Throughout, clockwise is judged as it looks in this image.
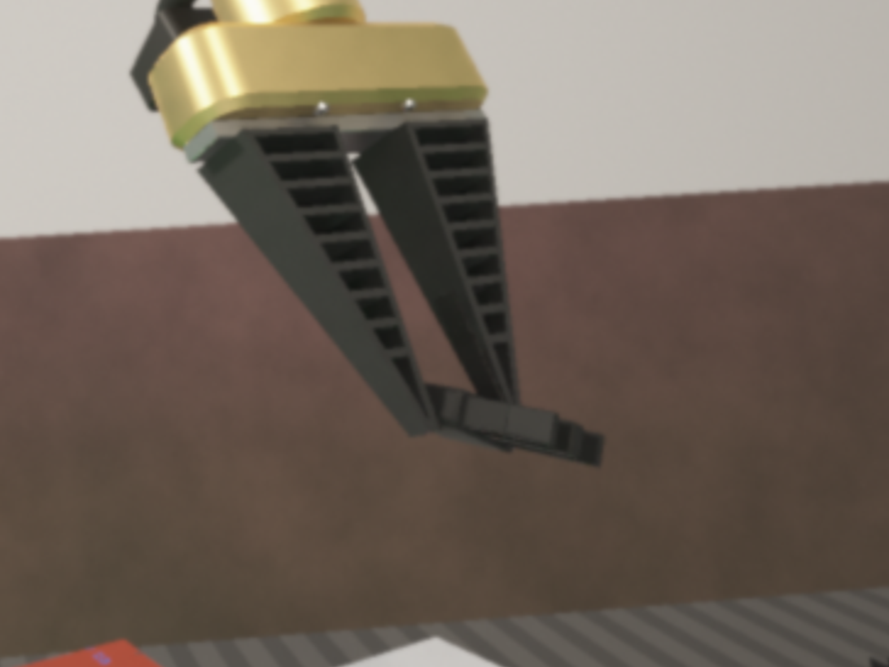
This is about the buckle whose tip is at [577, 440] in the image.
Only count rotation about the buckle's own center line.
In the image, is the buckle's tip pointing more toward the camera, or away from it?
Toward

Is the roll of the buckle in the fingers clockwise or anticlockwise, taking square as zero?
Clockwise
